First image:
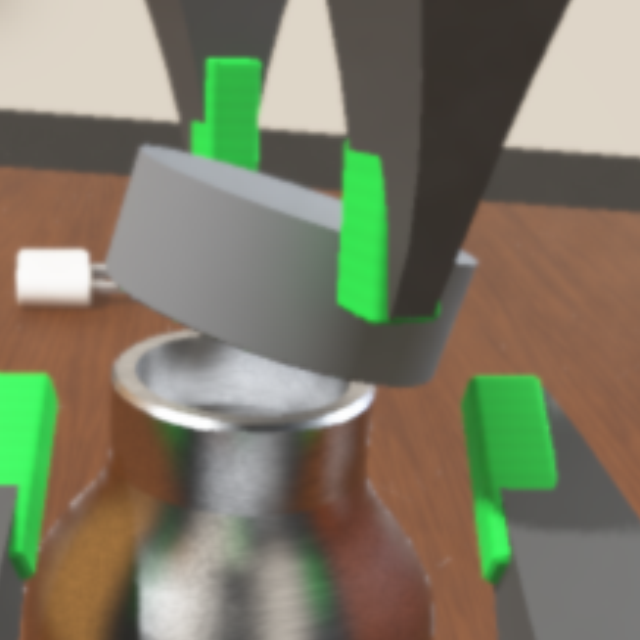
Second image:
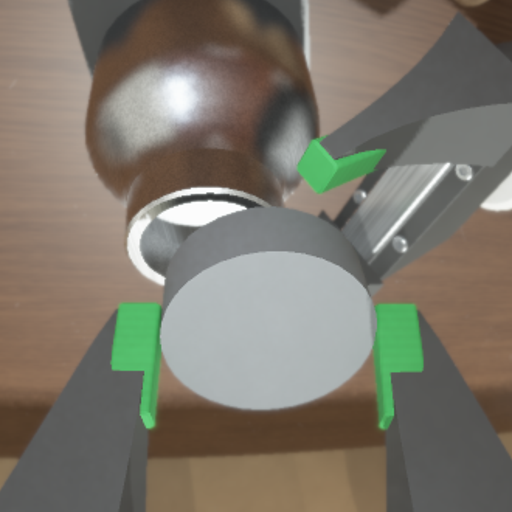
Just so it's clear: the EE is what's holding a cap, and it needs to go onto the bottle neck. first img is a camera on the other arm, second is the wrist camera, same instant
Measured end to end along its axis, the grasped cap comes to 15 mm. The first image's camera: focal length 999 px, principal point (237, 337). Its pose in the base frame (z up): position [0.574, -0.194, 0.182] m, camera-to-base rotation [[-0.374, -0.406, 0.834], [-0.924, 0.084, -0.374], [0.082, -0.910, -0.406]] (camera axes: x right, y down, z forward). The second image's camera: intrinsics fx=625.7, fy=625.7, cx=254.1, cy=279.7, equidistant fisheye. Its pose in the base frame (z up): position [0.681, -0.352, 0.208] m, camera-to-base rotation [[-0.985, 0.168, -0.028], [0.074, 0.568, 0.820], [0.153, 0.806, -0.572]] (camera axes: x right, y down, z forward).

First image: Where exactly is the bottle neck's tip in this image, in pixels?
(243, 370)

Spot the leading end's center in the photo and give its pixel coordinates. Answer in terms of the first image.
(269, 317)

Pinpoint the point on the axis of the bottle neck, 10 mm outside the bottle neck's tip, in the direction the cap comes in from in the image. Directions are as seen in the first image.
(247, 301)

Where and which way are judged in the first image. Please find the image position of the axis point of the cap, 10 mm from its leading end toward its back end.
(296, 240)

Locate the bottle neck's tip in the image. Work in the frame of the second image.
(206, 247)

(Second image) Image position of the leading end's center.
(264, 291)

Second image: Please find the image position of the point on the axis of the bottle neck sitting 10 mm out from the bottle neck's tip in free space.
(208, 284)

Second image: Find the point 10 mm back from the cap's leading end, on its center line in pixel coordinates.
(267, 323)

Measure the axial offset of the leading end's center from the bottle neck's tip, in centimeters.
1.18 cm

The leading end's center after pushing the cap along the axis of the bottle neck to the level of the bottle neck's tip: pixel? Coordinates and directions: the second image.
(259, 246)

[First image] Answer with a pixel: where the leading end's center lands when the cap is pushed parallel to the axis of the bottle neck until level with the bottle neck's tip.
(263, 404)

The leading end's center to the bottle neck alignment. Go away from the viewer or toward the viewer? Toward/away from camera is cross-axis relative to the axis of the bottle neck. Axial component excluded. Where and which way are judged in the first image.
Away

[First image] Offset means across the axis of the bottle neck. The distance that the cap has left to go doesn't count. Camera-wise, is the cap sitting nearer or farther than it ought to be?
nearer

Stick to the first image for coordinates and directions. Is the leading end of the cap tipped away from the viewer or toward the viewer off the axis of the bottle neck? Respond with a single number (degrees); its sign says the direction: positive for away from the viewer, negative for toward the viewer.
-7

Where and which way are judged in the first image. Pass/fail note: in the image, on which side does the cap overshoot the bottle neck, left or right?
Right

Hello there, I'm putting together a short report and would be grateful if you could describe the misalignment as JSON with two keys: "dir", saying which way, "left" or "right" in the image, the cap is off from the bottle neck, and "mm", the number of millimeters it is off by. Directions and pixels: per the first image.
{"dir": "right", "mm": 2.9}

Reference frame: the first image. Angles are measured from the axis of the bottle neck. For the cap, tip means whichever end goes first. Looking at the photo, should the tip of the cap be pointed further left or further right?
It should be pointed further right.

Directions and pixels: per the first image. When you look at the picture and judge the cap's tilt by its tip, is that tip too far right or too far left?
The tip is too far left.
